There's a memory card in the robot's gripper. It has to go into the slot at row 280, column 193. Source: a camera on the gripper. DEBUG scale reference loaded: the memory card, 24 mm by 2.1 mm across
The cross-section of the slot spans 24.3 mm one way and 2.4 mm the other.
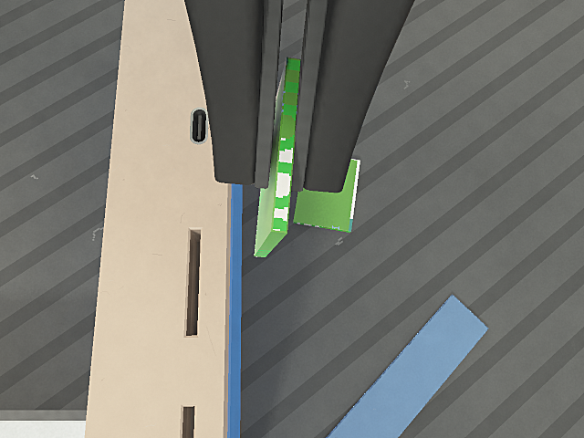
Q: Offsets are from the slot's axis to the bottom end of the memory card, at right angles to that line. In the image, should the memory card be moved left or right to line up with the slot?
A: Left
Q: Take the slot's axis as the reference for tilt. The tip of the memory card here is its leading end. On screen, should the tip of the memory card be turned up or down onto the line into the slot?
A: down
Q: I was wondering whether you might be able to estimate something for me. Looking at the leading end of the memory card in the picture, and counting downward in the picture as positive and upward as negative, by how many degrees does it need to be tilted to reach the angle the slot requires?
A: +6°
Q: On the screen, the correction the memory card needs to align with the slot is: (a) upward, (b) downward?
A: (b) downward
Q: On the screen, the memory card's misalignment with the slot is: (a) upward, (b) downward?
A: (a) upward
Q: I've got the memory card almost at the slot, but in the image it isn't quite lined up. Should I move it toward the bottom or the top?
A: bottom
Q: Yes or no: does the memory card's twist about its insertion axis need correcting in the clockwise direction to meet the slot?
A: No
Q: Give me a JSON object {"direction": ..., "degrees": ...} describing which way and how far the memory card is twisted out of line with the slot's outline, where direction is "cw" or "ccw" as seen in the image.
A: {"direction": "cw", "degrees": 5}
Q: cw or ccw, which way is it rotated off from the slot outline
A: cw
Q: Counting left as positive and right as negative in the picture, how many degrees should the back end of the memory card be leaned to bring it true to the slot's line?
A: 5°
